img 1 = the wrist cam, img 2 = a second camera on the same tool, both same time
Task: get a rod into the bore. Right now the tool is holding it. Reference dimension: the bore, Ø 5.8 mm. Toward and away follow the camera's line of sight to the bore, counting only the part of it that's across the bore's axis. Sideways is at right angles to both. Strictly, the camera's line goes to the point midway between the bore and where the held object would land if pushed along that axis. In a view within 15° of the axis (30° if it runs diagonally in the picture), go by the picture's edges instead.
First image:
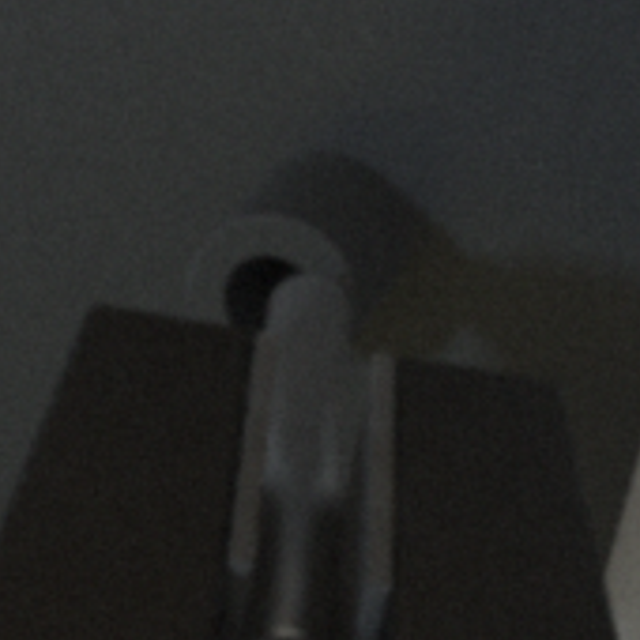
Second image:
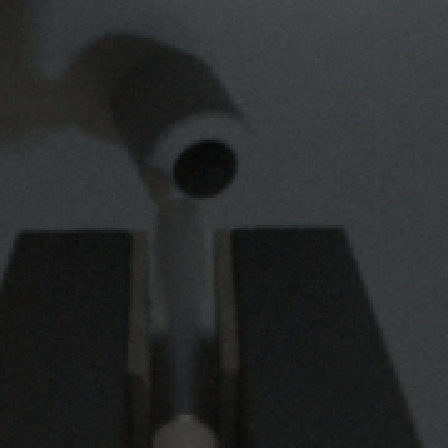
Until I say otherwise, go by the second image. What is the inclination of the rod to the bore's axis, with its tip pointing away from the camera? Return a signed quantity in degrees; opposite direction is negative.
11
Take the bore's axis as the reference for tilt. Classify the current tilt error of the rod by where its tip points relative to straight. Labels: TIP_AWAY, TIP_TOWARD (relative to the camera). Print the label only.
TIP_AWAY
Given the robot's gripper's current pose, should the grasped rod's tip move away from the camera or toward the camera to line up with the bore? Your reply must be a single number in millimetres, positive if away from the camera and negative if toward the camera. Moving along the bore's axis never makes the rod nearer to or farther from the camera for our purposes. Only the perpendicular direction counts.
-0.6
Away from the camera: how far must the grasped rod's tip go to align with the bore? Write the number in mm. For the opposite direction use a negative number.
-0.6
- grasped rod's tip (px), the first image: (310, 309)
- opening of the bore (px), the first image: (270, 302)
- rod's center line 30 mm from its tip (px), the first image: (283, 632)
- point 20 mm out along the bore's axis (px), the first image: (154, 440)
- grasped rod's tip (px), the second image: (181, 221)
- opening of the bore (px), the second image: (205, 169)
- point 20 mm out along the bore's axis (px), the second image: (278, 293)
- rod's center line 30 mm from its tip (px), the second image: (183, 420)
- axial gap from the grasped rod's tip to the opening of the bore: 4.3 mm
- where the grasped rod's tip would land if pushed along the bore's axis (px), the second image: (167, 196)
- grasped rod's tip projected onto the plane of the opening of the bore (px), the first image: (330, 283)
